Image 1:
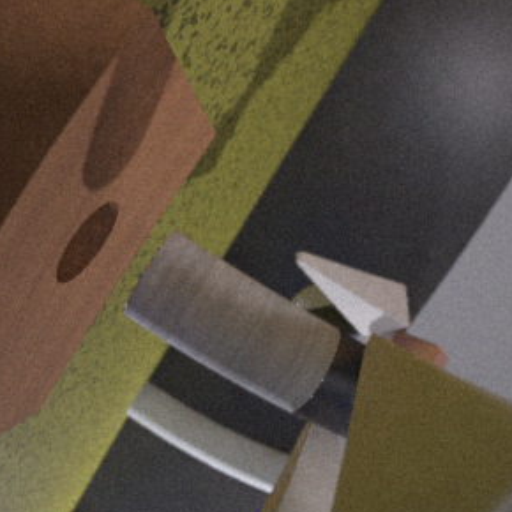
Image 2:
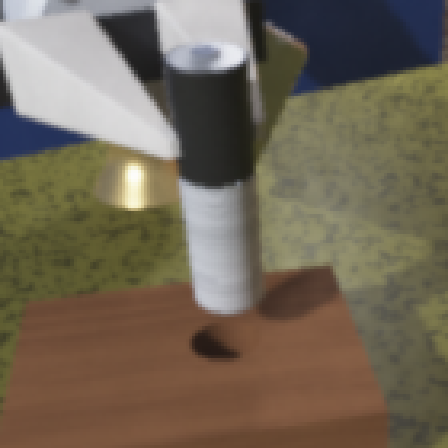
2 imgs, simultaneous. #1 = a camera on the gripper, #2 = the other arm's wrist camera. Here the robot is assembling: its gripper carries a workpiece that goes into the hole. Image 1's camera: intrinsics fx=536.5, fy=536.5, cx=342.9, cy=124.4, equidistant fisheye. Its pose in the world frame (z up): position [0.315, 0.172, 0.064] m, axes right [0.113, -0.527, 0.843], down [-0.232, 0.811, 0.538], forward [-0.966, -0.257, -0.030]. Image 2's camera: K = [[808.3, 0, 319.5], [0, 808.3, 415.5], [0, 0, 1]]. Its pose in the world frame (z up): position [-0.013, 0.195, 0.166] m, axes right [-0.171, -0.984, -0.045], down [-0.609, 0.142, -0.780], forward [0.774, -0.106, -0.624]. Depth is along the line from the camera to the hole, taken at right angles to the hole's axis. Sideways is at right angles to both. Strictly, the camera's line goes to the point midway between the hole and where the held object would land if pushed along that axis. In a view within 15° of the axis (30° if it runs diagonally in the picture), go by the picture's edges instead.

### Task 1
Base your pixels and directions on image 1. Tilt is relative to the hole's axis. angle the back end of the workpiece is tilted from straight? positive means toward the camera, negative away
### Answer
-5°
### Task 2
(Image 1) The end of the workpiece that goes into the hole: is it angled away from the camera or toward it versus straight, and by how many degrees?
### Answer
Toward the camera, 5°
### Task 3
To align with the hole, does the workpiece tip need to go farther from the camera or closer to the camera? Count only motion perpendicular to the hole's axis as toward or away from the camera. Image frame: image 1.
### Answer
farther
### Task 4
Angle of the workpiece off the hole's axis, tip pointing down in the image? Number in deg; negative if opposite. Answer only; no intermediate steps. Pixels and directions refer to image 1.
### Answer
2
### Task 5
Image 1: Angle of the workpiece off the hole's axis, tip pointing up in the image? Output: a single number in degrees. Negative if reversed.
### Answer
-2
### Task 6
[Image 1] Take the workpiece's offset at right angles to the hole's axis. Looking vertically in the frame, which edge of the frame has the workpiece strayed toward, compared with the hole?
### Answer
The top edge
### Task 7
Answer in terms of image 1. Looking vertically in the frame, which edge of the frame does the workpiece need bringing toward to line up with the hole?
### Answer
The bottom edge
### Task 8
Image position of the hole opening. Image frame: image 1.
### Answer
(88,242)
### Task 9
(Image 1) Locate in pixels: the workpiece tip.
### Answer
(148,271)
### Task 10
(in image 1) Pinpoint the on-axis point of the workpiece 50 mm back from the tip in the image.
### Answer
(350,389)
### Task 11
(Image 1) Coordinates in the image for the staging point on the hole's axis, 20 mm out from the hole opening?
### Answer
(161,297)
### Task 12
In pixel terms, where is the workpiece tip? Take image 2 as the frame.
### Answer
(230,293)
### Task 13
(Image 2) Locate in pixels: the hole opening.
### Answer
(225,340)
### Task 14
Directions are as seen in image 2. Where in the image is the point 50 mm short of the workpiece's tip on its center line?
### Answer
(213,135)
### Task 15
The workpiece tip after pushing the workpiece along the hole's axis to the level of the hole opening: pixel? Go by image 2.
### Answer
(236,335)
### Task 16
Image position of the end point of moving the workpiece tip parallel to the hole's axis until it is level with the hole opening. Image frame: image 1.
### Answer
(93,229)
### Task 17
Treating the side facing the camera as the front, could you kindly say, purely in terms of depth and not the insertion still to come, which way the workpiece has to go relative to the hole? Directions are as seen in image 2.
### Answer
Toward the front
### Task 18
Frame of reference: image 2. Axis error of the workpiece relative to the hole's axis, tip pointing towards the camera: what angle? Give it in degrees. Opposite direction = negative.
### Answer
-6
